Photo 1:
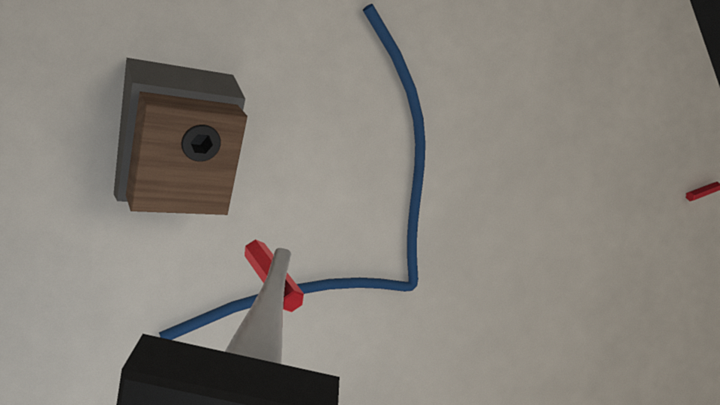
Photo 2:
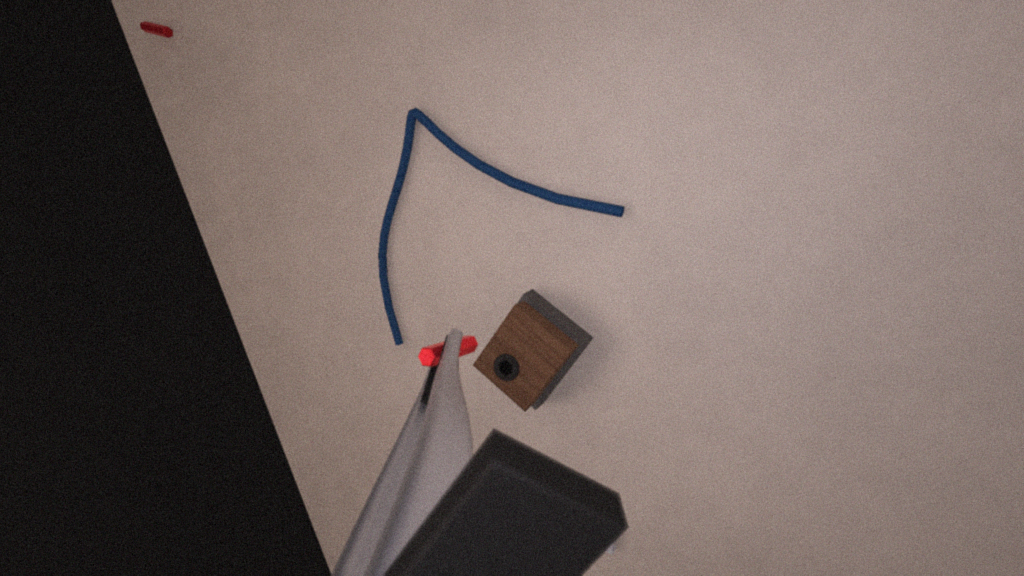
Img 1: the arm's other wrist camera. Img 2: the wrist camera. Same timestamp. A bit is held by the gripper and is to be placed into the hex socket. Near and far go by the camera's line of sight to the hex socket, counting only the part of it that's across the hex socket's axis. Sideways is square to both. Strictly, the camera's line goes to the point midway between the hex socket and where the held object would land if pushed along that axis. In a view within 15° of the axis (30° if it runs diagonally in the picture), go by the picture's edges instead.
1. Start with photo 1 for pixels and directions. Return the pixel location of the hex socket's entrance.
(201, 144)

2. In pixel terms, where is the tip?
(253, 248)

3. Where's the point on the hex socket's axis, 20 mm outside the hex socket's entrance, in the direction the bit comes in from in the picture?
(215, 165)

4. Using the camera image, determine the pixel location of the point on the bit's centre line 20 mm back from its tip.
(278, 281)

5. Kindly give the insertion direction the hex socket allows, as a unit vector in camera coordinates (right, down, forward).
[-0.44, -0.43, 0.79]

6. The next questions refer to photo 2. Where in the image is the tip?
(470, 343)

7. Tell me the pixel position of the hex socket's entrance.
(505, 367)

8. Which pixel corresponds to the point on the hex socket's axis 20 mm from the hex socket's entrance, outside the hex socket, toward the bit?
(488, 378)

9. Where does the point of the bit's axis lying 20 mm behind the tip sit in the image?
(443, 351)

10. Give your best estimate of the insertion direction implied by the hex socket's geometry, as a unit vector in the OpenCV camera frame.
[0.38, -0.09, 0.92]

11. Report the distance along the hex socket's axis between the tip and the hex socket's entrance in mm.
42.9 mm

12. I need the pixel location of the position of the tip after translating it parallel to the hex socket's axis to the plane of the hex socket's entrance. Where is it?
(510, 326)

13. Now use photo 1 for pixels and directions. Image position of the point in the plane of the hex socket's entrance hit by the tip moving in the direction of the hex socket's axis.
(220, 193)

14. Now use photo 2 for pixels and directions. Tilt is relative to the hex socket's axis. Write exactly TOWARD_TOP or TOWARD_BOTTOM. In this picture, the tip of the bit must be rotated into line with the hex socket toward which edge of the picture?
TOWARD_TOP

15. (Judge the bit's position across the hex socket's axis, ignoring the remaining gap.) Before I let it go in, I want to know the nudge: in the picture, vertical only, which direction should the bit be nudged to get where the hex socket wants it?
Down

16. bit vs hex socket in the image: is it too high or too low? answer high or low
high

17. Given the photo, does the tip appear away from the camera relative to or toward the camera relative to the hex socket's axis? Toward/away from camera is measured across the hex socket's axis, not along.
toward

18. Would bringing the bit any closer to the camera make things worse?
Yes

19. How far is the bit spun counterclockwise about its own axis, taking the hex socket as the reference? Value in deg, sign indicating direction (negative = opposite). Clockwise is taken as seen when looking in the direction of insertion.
-23

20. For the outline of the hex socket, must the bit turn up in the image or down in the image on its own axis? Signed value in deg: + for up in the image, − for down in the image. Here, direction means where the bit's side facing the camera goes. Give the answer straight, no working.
23
